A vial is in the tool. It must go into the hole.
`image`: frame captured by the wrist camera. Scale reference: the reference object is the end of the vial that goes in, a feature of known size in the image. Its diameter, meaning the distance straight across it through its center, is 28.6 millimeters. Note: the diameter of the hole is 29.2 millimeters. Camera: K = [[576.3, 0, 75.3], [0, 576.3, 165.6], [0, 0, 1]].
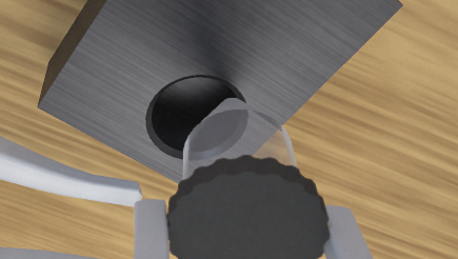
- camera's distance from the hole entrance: 19.4 cm
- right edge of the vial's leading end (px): [243, 105]
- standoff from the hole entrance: 7.8 mm
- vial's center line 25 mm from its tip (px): [236, 153]
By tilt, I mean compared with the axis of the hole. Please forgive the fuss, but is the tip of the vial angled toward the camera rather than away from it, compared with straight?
No
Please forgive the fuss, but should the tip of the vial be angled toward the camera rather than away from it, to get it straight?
Yes
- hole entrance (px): [196, 119]
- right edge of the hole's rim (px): [241, 110]
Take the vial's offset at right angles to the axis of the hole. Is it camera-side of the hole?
Yes.
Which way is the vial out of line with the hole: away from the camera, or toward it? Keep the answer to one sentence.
It is out of line toward the camera.
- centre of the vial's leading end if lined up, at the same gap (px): [198, 133]
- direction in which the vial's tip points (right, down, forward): [0.16, -0.58, 0.80]
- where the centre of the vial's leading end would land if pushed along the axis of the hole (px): [228, 95]
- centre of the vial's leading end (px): [231, 107]
